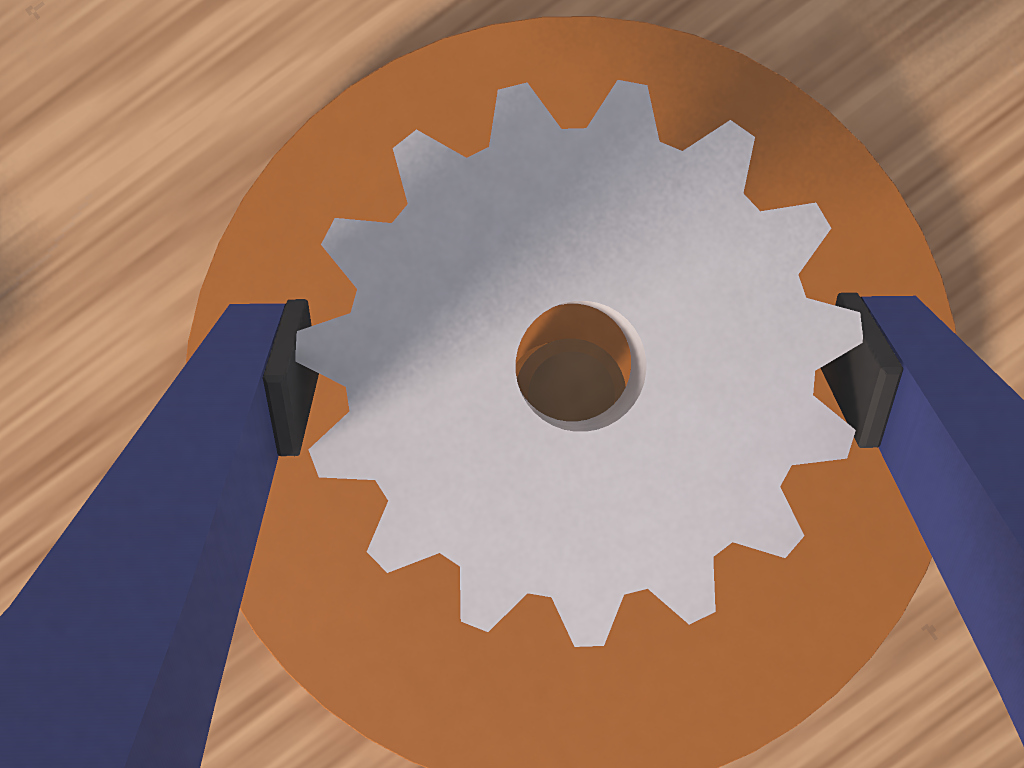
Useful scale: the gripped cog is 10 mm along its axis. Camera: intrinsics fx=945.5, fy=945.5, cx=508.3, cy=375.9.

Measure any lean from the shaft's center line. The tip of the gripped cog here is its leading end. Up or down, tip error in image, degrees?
Up 2°
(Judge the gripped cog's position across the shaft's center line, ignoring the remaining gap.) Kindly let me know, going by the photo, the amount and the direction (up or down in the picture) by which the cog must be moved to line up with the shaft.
Down, 4 mm
